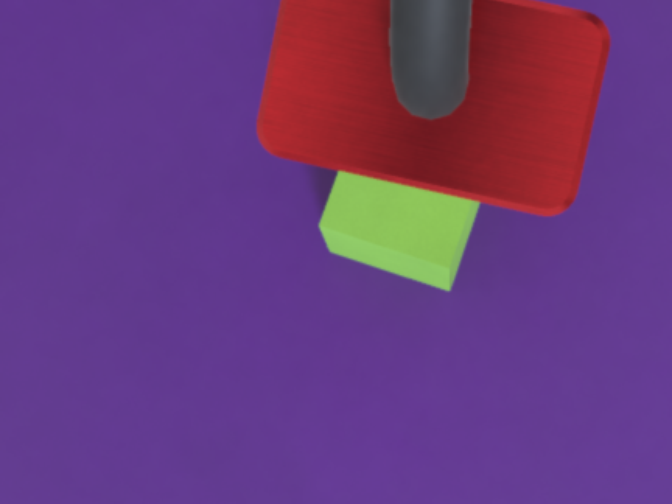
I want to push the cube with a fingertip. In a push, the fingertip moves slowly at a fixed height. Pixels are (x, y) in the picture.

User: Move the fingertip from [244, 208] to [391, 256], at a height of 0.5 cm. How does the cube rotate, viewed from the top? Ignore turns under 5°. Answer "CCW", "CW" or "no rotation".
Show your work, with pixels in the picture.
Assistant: In the picture, it goes mostly right.
The center of mass is at [408, 198]. Projected to the push's height, it's at [409, 209].
The push's line passes below the center of mass.
Pushing right, below the center of mass, turns it counterclockwise.
Answer: CCW
